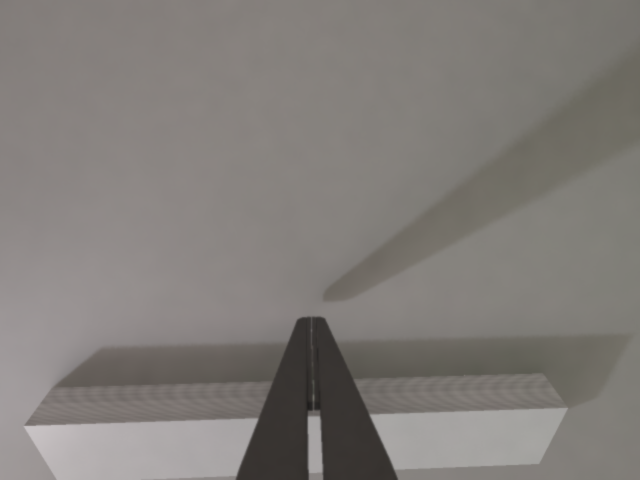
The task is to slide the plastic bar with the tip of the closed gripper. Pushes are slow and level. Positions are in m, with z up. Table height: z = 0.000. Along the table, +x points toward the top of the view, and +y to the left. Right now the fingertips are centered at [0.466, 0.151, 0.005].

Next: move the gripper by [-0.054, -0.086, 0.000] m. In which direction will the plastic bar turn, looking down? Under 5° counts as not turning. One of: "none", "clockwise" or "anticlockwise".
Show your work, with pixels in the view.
The push goes from [311, 320] to [506, 409].
In the view, it goes mostly right.
The center of mass is at [304, 427]. Projected to the push's height, it's at [304, 419].
The push's line passes above the center of mass.
Pushing right, above the center of mass, turns it clockwise.
Answer: clockwise

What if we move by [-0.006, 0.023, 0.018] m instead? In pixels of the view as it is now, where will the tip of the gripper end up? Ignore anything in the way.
[242, 374]

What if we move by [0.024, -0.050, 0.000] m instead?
[460, 261]

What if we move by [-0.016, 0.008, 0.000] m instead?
[291, 353]

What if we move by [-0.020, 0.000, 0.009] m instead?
[312, 379]
